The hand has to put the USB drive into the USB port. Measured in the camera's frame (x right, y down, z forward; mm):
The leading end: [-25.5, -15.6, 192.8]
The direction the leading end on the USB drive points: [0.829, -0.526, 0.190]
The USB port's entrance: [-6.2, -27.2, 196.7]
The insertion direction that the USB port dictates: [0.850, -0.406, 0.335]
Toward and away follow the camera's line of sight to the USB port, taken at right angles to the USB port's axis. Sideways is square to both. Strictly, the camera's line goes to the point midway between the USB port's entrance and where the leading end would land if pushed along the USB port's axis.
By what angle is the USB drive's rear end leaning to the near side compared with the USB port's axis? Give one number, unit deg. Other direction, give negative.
-8
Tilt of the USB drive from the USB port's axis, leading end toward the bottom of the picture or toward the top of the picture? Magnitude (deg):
Up, 8°
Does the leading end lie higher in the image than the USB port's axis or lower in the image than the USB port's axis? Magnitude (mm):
Lower, 2.7 mm
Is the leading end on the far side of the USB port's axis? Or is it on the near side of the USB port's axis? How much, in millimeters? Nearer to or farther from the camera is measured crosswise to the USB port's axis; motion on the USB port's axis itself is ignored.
Far side, 3.5 mm
